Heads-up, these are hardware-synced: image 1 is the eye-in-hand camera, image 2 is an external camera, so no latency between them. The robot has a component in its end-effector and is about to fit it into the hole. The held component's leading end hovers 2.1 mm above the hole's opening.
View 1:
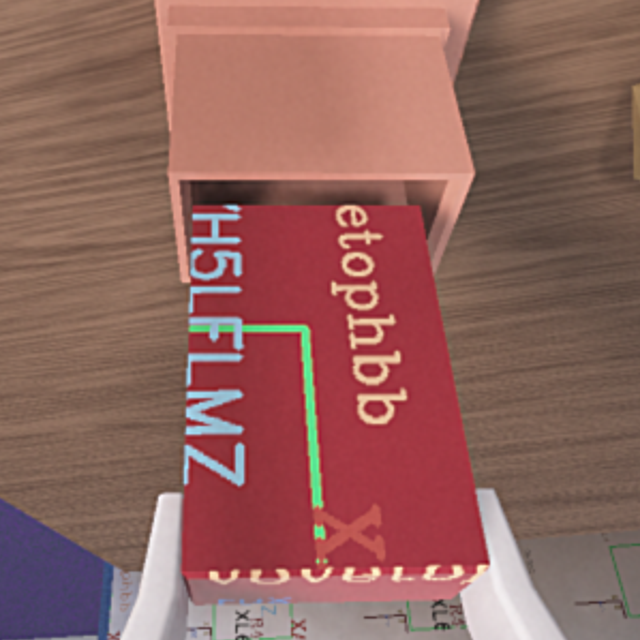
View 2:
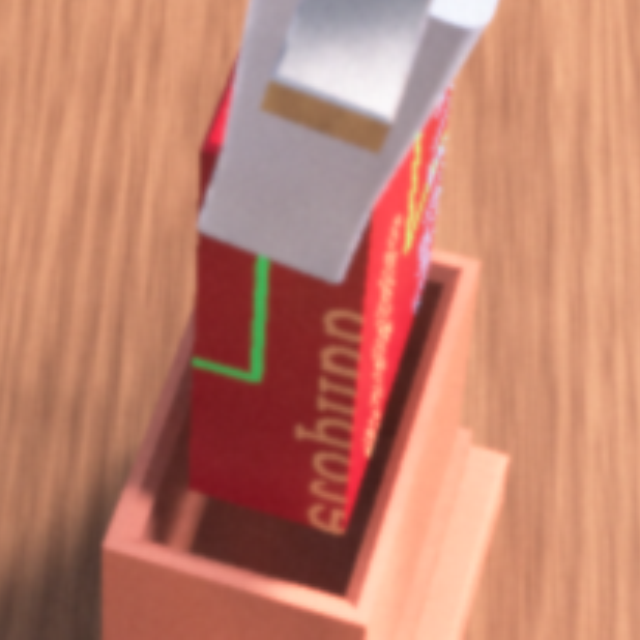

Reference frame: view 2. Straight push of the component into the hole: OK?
Yes. It's lined up and straight, so push it straight in.

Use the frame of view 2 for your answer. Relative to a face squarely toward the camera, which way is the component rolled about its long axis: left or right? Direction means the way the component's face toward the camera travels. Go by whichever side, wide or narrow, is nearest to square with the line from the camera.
Left
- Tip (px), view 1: (302, 236)
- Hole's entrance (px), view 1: (314, 233)
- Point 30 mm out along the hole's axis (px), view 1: (324, 347)
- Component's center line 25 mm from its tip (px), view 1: (310, 332)
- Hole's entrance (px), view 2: (297, 399)
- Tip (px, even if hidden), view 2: (312, 377)
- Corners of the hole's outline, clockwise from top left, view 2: (253, 224), (445, 275), (345, 592), (139, 530)
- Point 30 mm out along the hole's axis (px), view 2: (306, 269)
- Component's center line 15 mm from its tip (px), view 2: (317, 313)
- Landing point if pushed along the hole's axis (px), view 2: (311, 386)
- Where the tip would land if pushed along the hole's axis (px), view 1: (302, 229)
